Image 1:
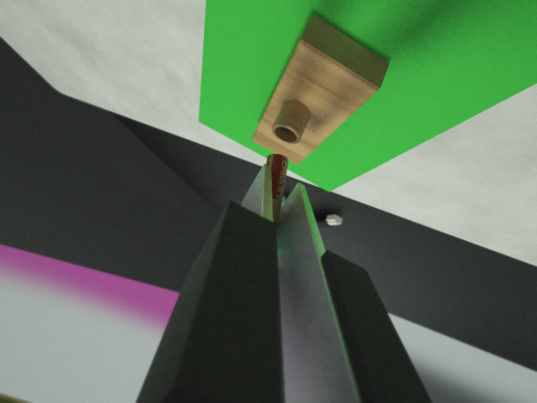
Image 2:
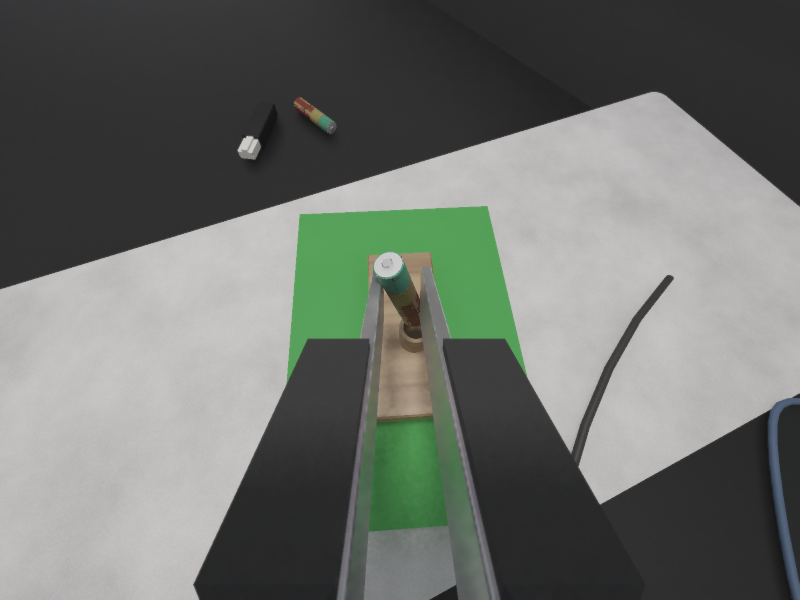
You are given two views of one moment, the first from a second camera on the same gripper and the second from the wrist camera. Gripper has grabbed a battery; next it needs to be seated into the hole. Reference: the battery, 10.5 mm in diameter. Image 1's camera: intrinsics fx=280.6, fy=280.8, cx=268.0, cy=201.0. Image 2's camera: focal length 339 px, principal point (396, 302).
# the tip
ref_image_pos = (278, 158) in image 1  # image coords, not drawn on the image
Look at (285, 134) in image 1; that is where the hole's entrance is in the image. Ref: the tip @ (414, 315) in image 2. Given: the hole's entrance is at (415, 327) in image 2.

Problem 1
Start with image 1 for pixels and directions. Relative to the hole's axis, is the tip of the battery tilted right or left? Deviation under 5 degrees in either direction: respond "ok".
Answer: Left

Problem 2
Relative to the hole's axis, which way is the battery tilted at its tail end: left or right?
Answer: Right

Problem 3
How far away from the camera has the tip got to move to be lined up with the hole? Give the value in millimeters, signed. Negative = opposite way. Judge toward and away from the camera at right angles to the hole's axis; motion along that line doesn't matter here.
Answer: -0.3

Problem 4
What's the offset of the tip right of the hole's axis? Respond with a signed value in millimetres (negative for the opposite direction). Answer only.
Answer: 1.5

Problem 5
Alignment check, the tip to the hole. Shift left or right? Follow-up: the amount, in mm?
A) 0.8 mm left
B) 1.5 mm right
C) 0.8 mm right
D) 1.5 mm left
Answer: D
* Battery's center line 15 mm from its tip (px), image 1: (273, 186)
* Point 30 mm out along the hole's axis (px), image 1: (261, 185)
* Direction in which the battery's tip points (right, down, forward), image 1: [0.16, -0.95, 0.26]
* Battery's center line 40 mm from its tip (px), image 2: (391, 270)
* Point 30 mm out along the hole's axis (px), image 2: (420, 298)
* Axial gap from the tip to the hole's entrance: 13.2 mm
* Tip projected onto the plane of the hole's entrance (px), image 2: (412, 327)
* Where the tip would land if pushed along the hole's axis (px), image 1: (288, 136)
